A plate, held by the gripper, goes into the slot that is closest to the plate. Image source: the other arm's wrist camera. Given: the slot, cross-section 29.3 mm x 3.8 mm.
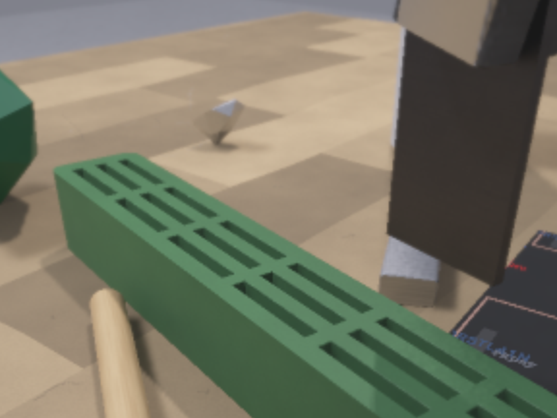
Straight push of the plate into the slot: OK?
Yes. It's lined up and straight, so push it straight in.

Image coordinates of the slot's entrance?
x=428, y=347

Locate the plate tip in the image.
x=440, y=257

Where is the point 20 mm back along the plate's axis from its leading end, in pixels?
x=454, y=159

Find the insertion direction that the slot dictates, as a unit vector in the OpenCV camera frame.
[-0.02, 0.84, 0.55]

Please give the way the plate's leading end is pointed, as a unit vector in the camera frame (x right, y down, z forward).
[-0.02, 0.84, 0.55]

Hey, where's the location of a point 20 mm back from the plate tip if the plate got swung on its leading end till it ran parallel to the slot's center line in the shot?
x=454, y=159

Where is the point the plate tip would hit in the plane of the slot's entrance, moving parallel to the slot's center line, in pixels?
x=427, y=347
